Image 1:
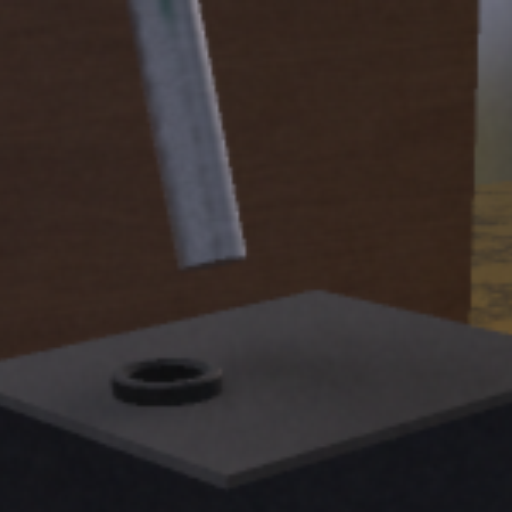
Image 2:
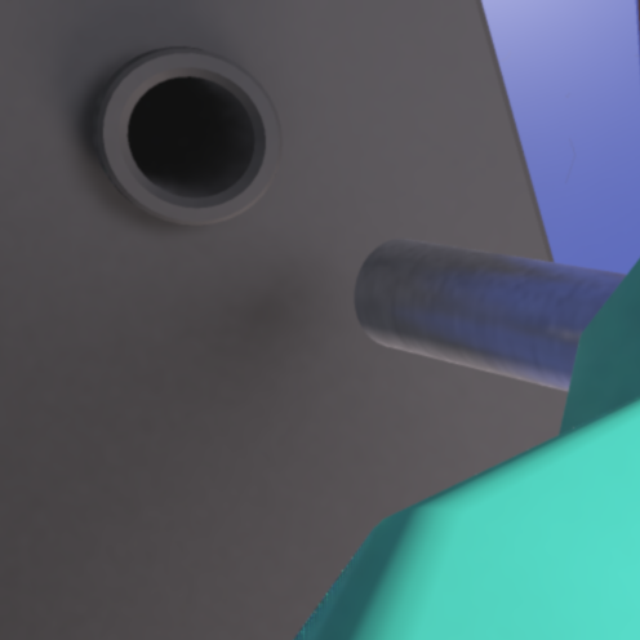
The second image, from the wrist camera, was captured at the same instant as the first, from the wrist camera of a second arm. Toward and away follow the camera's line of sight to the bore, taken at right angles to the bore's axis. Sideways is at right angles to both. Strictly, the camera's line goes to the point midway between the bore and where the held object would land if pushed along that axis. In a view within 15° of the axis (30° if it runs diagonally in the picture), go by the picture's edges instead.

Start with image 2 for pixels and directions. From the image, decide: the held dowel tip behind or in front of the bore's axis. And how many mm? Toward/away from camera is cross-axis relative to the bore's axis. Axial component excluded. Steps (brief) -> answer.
Image 2: tip at [399, 293], bore at [194, 139]
Image 1: tip at [212, 264], bore at [166, 370]
Let g be the gap along the axis, d the offset away from image 2's camera, and s the offset downward in image 2
s ≈ 3.4 mm
In image 2 it looks 20.1 mm out along the axis: 0.21 g + 0.97 d - 0.07 s = 20.1
In image 1 it looks 14.0 mm out along the axis: 0.97 g + 0.25 d - 0.06 s = 14.0
Solving: g = 9.8 mm, d = 18.8 mm
Answer: 18.8 mm behind
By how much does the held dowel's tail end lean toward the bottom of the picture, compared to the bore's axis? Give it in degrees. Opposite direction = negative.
-12
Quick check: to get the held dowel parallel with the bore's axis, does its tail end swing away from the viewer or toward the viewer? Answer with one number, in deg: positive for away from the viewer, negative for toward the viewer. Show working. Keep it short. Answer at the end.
Tip at [399, 293]
10 mm back along its center line: [476, 308]
If it were straight, that would be at [443, 318]
The difference has a component of 28.1 px away from the viewer
At about 10.93 px/mm, that's 28.1 / 10.93 = 2.6 mm
Its tail end leans asin(2.6 / 10) = 15° that way, so its tip points toward the viewer
Answer: -15
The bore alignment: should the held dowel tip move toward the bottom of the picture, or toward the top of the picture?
up
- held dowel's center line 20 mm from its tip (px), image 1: [183, 114]
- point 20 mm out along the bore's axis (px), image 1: [156, 213]
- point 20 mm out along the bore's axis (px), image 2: [254, 166]
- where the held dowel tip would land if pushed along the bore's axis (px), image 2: [362, 271]
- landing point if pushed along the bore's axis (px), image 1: [216, 335]
